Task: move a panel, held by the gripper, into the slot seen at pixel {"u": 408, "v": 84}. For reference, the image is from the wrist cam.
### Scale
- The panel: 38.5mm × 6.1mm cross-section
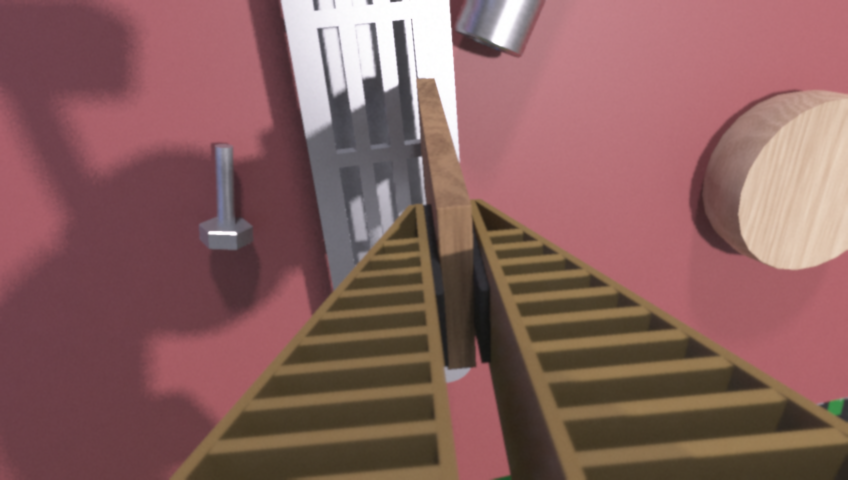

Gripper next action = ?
Tilt the panel's back end 6° right and 8° toward the top of the picture, pivoting on its tip. Shift the panel 6 mm left and 17 mm toward the top of the picture. Then push it straight in.
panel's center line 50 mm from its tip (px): (441, 205)
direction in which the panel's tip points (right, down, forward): [-0.06, -0.51, 0.86]
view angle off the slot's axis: 11°
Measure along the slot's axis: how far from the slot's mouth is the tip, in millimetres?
Can't tell exactly from nearly end-on: about 0 to 15 mm. A look from the side would help.
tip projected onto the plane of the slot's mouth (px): (427, 134)
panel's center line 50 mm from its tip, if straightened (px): (464, 178)
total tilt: 10°
